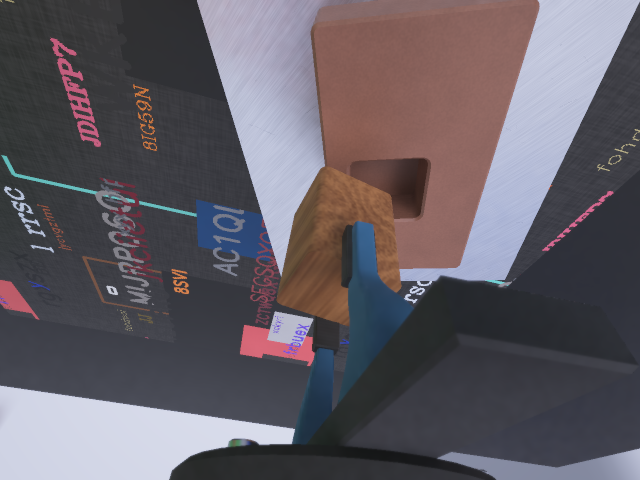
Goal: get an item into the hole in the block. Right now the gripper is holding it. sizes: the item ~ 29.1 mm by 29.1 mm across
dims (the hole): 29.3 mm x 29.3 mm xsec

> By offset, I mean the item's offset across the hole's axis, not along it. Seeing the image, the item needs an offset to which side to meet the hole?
The right
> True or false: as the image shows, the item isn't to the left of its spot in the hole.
False
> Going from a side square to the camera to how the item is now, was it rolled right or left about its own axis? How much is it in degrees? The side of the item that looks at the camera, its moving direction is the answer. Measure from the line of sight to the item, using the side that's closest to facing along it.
25° right
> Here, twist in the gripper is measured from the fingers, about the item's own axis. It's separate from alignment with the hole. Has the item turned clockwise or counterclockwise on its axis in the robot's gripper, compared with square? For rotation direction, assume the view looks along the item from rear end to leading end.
Clockwise
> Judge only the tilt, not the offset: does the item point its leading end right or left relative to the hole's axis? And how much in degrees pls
1° right
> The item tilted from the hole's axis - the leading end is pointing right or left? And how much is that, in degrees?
1° right
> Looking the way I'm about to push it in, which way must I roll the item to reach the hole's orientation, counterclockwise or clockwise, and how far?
Counterclockwise, 31°.
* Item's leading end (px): (340, 208)
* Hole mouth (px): (386, 193)
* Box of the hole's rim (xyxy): [348, 159, 429, 221]
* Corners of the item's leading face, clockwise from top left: (323, 163), (394, 196), (355, 243), (292, 218)
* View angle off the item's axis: 40°
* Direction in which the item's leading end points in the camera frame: [0.09, -0.72, 0.69]
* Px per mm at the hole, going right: 2.5
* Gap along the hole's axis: 0.0100 m
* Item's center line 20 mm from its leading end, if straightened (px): (339, 245)
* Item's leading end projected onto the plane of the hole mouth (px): (341, 192)
